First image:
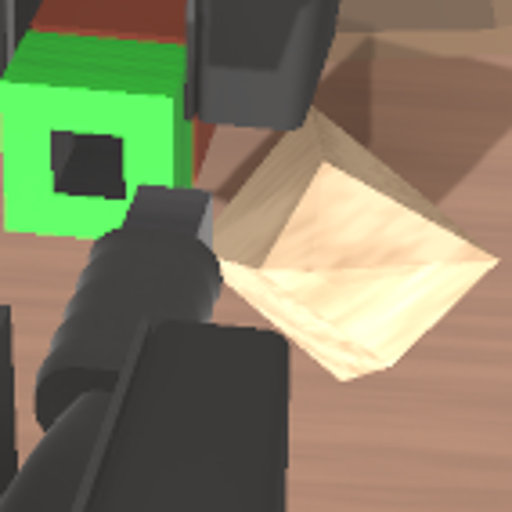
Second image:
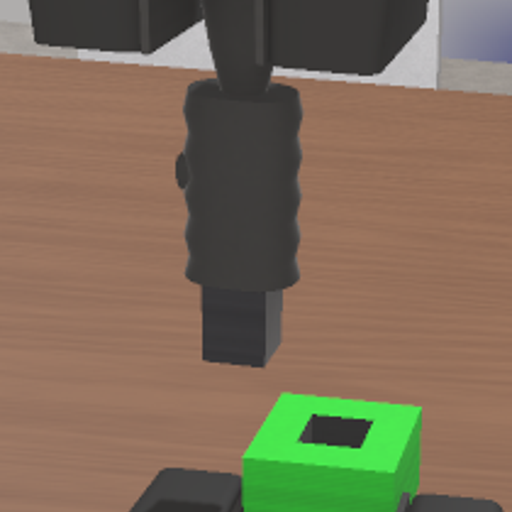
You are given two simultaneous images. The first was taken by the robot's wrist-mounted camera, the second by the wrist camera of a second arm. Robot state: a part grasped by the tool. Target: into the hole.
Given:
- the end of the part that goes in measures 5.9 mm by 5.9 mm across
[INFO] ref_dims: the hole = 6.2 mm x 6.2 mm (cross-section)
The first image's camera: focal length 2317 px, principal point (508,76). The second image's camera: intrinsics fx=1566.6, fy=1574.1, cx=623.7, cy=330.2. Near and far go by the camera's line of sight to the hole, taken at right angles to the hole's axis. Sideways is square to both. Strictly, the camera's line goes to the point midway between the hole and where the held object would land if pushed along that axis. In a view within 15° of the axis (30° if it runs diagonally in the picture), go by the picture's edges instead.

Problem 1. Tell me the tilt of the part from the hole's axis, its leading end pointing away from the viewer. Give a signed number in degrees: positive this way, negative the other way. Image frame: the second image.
-0.3
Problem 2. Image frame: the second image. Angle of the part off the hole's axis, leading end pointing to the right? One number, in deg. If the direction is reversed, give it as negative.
-1.0
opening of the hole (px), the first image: (88,165)
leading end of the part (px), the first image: (176,217)
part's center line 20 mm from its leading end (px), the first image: (119,366)
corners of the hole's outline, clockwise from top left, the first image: (50,129), (124,136), (125,200), (52,193)
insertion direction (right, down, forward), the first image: [0.07, -0.48, 0.88]
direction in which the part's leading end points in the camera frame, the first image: [0.08, -0.48, 0.87]
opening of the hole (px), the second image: (335,431)
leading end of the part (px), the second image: (242,353)
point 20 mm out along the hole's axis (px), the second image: (337,236)
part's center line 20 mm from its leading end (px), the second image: (243,149)
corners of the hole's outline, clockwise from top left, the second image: (312,414), (374,420), (360,448), (296,442)
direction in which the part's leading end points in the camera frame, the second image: [-0.10, 0.92, 0.38]
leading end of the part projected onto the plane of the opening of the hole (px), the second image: (243,425)
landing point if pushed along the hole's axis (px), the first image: (194,168)
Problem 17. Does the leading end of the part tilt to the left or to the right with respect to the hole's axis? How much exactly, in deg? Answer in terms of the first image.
0.6° right
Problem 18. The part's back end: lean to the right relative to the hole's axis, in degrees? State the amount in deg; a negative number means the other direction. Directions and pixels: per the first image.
-0.6
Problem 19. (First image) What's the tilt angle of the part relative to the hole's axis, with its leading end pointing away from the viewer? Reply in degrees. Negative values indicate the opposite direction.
-0.8
